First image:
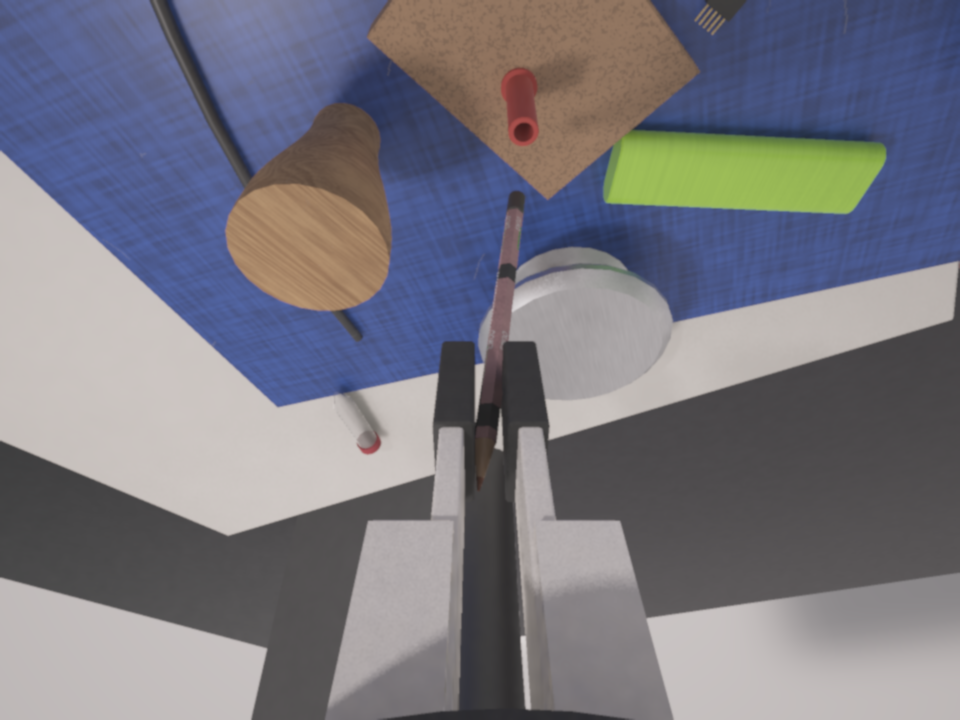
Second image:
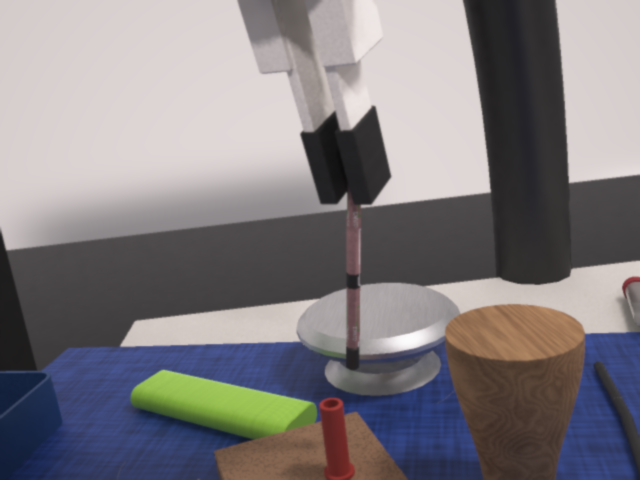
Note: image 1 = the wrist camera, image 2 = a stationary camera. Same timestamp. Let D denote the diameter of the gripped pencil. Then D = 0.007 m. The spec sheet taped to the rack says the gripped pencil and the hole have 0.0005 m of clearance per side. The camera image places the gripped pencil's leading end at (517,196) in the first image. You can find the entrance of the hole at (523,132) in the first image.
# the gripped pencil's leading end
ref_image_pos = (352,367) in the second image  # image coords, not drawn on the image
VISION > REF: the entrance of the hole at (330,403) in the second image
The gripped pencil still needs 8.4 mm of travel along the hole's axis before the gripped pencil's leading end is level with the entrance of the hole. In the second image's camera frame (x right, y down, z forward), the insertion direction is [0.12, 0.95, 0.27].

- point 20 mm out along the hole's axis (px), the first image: (526,159)
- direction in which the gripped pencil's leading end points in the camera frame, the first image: [0.12, -0.76, 0.64]
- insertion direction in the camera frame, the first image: [0.00, -0.77, 0.64]
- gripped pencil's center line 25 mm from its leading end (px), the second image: (353,324)
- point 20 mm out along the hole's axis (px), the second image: (326,367)
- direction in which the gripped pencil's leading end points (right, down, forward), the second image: [0.01, 0.95, 0.33]
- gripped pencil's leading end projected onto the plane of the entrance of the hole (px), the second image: (354,382)
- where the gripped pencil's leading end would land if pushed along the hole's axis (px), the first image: (516,185)

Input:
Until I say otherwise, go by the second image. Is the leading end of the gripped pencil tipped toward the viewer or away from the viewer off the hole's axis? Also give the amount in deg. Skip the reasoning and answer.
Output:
3.2° away

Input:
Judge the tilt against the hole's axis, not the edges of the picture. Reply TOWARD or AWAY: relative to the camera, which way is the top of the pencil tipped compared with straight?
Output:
TOWARD

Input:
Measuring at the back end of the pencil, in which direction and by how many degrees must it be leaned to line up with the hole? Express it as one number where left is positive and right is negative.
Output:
+6.0°

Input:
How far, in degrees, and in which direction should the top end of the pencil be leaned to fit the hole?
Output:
6.0° to the left

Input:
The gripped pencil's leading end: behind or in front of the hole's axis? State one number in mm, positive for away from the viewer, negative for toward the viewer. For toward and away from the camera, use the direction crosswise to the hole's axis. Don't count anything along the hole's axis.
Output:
+19.0

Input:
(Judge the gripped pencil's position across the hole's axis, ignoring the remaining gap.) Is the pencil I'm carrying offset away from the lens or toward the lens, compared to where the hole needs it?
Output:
It's offset away from the lens.

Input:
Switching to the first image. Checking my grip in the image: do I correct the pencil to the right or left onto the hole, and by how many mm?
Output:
Right, 4.9 mm

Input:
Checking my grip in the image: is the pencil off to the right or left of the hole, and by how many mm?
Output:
Left, 4.9 mm
